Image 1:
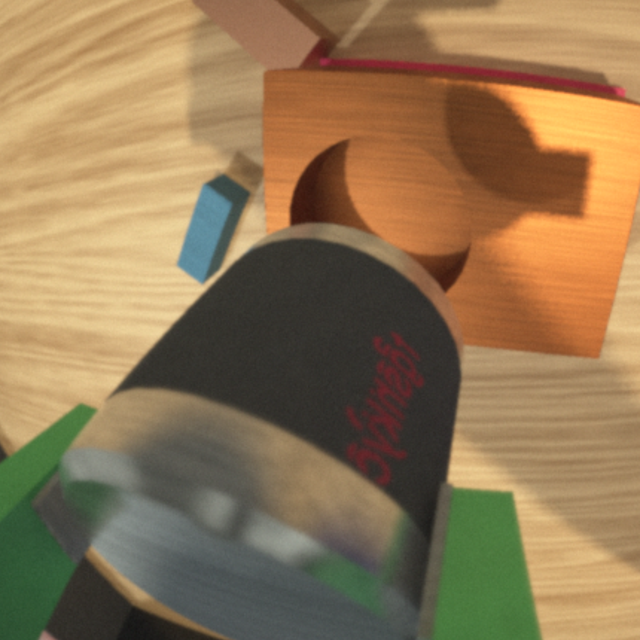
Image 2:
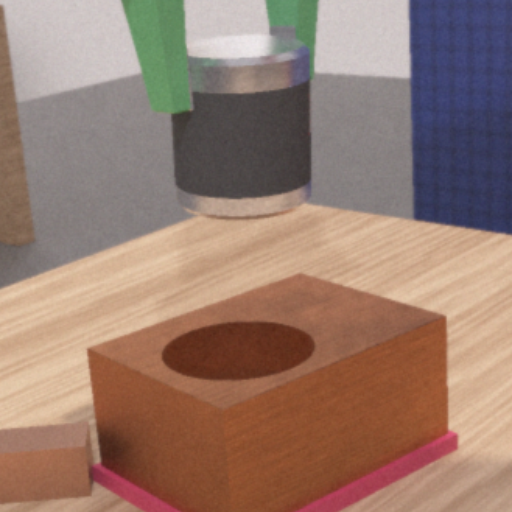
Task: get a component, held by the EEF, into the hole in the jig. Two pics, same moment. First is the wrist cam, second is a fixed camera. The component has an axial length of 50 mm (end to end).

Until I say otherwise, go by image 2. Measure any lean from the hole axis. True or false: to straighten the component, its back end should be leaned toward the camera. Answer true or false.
false
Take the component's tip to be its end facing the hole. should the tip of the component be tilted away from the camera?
no
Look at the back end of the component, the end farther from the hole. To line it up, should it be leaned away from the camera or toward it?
Away
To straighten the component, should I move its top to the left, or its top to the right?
Top to the left
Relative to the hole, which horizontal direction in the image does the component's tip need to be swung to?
Right
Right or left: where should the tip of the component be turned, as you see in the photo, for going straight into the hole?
right
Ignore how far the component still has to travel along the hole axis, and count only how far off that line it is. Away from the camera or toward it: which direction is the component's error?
Away from the camera.
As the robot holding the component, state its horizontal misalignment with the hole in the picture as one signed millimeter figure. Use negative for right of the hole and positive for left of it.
-5.6 mm
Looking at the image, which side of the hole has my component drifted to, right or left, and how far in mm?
Right, 5.6 mm
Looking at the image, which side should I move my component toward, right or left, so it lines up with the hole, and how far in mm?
Left, 5.6 mm
